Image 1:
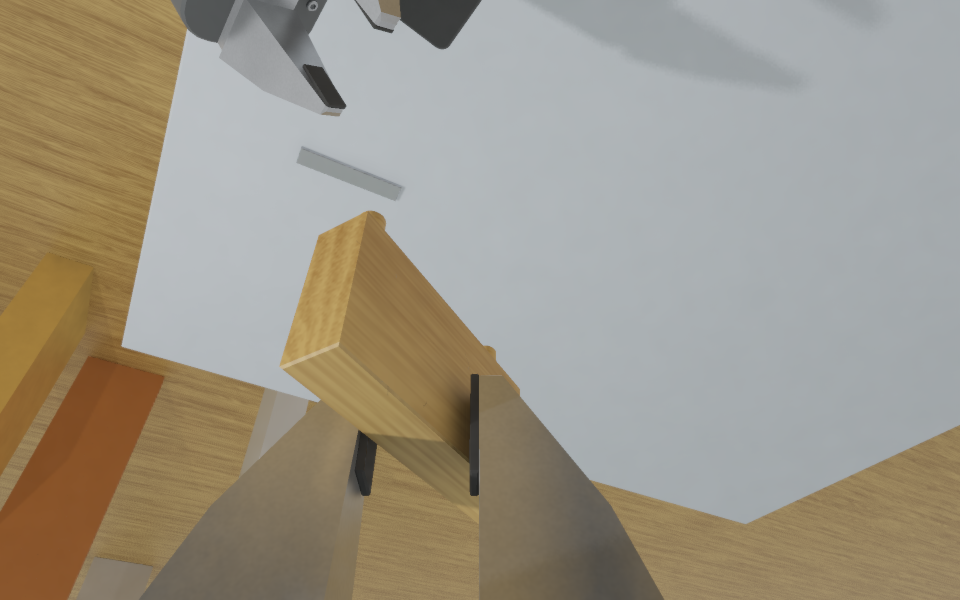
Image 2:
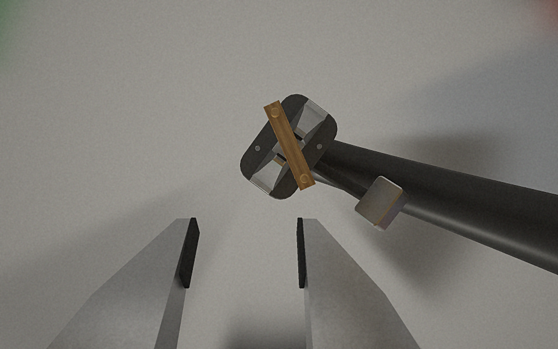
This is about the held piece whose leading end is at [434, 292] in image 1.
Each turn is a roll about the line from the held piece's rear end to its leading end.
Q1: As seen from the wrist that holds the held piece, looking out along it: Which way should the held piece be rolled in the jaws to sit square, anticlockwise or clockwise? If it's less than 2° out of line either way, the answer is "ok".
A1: Clockwise
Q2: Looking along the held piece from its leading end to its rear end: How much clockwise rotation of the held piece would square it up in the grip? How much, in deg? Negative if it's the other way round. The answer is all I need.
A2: -30
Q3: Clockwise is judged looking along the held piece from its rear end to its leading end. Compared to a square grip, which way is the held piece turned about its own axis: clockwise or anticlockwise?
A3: Anticlockwise
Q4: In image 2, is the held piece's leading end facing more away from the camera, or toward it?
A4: Toward
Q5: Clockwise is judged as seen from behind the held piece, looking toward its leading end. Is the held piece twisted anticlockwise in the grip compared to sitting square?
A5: Yes
